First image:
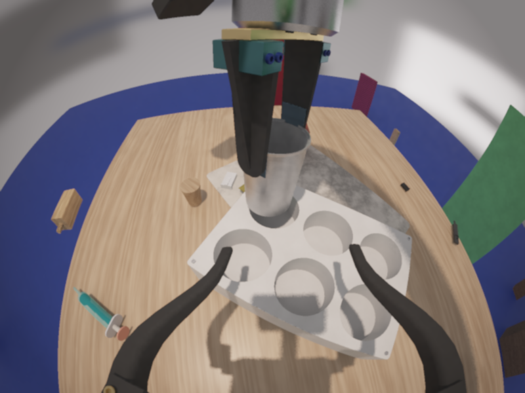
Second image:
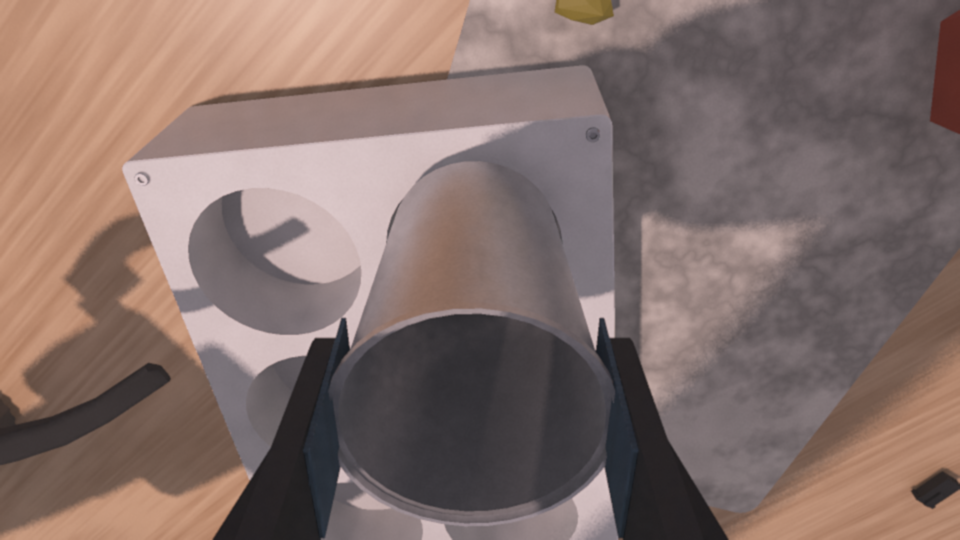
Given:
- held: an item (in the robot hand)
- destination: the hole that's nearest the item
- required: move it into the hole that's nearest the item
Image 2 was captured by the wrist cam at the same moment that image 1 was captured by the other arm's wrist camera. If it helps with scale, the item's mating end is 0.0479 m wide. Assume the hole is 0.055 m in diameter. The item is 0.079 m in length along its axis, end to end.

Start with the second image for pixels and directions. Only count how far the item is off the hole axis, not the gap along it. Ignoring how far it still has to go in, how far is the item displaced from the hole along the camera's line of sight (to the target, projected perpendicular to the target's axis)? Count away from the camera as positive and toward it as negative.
-8.7 mm

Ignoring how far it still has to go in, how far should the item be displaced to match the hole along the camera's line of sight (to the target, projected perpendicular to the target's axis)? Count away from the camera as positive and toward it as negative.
+8.7 mm

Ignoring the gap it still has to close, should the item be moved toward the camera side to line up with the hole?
No
